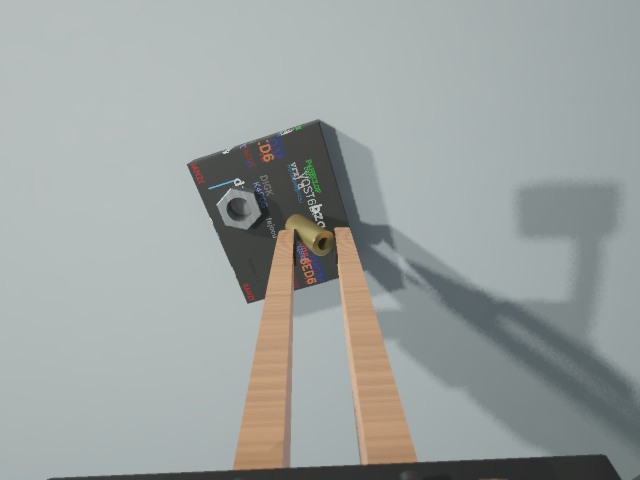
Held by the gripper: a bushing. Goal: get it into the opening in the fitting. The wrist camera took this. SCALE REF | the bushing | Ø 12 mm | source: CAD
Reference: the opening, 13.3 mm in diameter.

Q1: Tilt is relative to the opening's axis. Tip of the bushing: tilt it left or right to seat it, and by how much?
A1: Right by 28°

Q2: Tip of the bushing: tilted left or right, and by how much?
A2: Left by 28°

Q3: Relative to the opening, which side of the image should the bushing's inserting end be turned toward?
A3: Right

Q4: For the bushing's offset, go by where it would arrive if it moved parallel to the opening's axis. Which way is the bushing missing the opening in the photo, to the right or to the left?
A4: It's missing it to the right.

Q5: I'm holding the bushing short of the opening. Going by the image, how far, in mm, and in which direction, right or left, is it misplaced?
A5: 30 mm, right
